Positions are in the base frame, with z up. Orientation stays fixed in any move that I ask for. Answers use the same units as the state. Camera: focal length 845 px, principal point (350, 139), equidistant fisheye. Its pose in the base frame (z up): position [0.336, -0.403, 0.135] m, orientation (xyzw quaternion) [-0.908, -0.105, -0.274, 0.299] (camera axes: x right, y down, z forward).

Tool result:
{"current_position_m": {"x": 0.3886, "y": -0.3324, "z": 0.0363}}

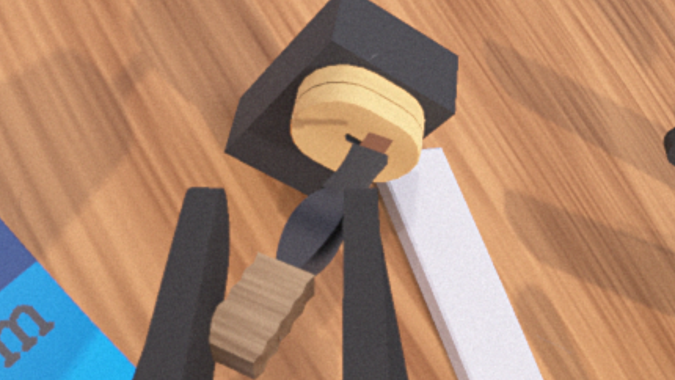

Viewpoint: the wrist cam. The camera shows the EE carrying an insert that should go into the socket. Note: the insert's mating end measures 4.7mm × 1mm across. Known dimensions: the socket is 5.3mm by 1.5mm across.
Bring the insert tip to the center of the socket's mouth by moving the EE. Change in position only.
{"x": 0.0004, "y": 0.0043, "z": -0.0084}
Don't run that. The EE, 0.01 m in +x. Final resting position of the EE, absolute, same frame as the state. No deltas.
{"x": 0.3986, "y": -0.3324, "z": 0.0363}
